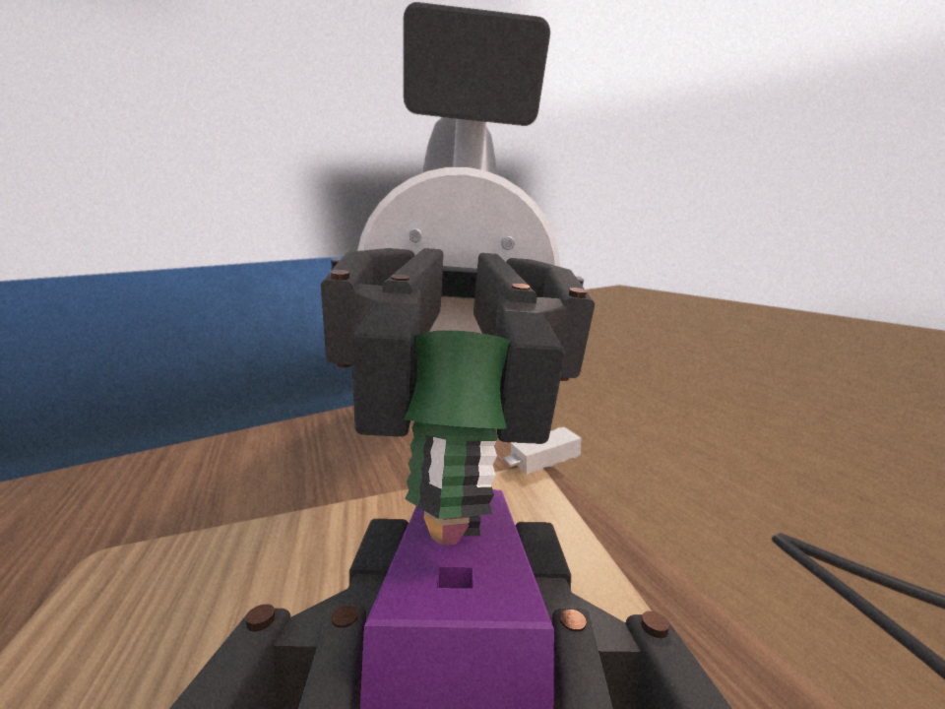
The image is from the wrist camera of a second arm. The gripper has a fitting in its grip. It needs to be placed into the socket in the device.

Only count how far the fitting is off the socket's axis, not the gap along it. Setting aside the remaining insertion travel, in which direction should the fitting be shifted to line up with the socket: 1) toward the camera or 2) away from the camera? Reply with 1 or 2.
2

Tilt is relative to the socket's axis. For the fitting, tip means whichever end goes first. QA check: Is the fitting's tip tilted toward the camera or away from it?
The tip is tilted 2° toward the camera.

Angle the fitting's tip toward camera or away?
away

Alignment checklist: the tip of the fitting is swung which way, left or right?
left

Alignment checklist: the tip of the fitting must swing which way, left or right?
right

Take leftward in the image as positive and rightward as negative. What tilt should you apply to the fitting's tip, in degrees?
-3°

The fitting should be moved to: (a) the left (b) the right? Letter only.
b
